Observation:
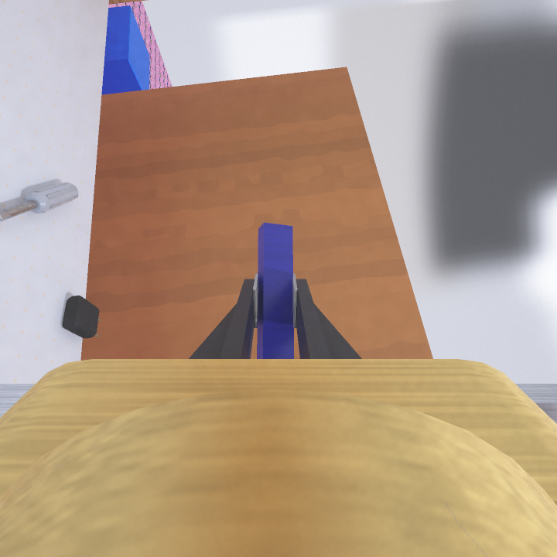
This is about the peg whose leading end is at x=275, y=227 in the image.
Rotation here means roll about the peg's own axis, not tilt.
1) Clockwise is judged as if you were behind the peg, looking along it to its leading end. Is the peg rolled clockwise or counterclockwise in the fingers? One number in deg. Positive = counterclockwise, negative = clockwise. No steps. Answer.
-19
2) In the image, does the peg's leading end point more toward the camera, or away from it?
away
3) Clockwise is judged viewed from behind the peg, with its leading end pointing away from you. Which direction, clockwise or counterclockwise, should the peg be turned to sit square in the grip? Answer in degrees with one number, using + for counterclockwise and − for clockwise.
19
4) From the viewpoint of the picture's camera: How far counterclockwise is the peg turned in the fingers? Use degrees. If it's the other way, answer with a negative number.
-19
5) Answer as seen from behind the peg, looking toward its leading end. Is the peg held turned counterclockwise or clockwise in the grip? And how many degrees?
19° clockwise
